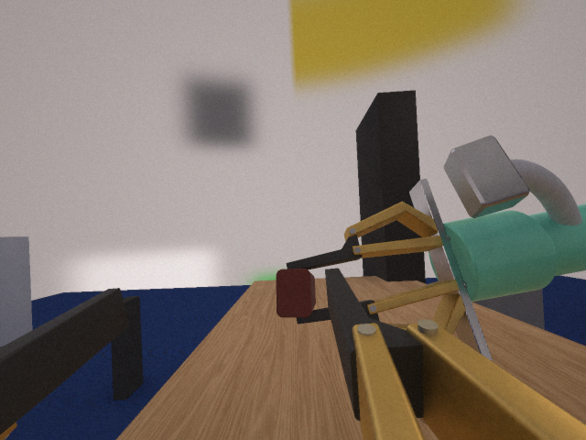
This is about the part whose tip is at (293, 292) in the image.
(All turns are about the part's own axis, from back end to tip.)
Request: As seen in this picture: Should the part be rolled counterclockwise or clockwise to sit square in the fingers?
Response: Counterclockwise
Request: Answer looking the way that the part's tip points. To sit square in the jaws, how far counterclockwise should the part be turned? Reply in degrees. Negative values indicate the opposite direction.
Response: -9.7
